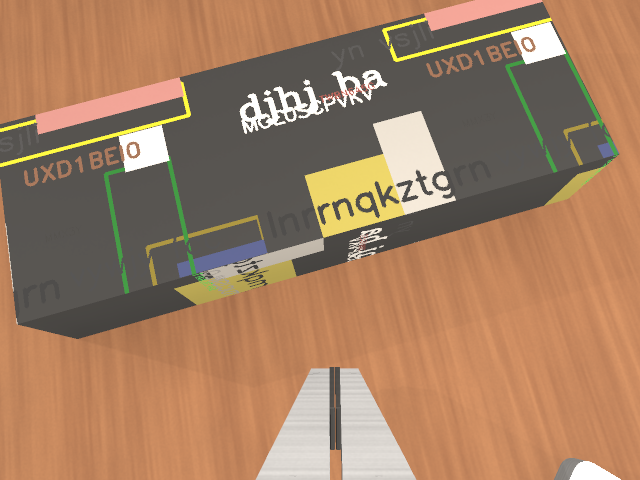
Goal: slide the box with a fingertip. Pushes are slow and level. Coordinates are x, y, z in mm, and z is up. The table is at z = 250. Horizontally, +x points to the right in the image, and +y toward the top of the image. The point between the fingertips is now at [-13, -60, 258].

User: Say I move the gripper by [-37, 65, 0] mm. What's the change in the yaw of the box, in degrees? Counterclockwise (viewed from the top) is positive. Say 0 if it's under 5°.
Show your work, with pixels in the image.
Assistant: The push goes from [334, 386] to [229, 196].
In the image, it goes mostly up.
The center of mass is at [302, 164]. Projected to the push's height, it's at [303, 177].
The push's line passes left of the center of mass.
Pushing up, left of the center of mass, turns it clockwise.
Answer: -23

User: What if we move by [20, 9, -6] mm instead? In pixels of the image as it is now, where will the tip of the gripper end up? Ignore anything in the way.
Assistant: [393, 357]
